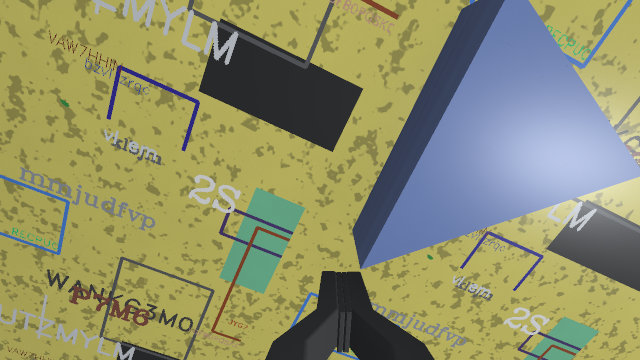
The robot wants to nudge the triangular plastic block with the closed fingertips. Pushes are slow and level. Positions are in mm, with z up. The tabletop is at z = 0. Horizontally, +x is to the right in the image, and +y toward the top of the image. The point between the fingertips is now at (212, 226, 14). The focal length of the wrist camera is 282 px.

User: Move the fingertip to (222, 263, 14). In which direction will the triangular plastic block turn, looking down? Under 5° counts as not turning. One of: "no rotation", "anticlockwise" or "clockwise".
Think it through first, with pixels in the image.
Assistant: The push goes from (340, 289) to (367, 215).
In the image, it goes mostly up.
The center of mass is at (475, 147).
The push's line passes left of the center of mass.
Pushing up, left of the center of mass, turns it clockwise.
Answer: clockwise
